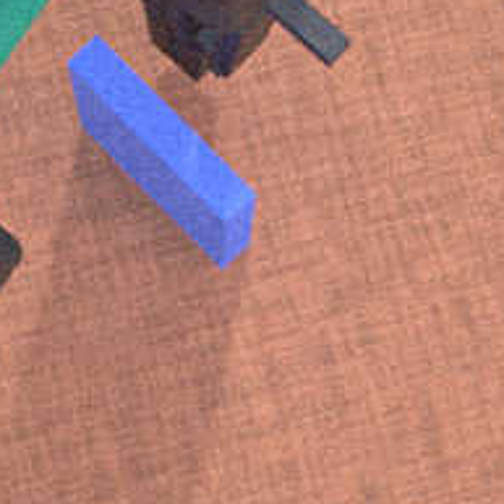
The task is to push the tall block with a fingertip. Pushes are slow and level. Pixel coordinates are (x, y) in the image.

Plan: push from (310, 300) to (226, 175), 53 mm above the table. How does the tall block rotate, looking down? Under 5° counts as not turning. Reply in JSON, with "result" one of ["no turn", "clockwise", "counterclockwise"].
{"result": "counterclockwise"}
